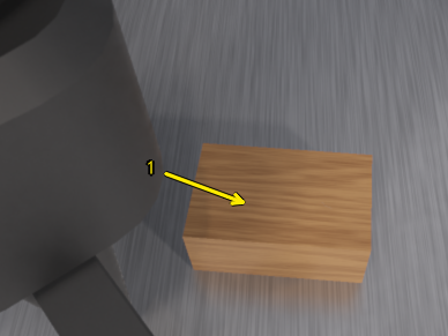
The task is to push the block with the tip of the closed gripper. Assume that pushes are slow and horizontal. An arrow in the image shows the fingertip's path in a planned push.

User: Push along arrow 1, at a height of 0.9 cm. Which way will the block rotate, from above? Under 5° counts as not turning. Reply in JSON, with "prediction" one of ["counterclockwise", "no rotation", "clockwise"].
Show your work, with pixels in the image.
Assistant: The push goes from (166, 173) to (242, 202).
In the image, it goes mostly right.
The center of mass is at (282, 212).
The push's line passes through the center of mass.
Pushing right, through the center of mass, slides it with almost no turn.
Answer: {"prediction": "no rotation"}
